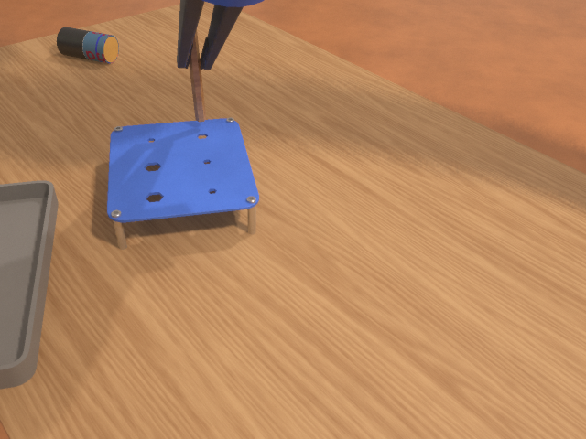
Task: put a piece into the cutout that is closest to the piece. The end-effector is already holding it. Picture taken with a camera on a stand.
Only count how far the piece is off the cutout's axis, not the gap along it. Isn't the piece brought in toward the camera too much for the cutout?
No
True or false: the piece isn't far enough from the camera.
False
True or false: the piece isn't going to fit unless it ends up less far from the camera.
True
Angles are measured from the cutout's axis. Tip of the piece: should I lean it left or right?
Left.
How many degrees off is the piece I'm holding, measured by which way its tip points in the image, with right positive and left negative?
2°
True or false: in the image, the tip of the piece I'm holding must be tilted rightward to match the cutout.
False
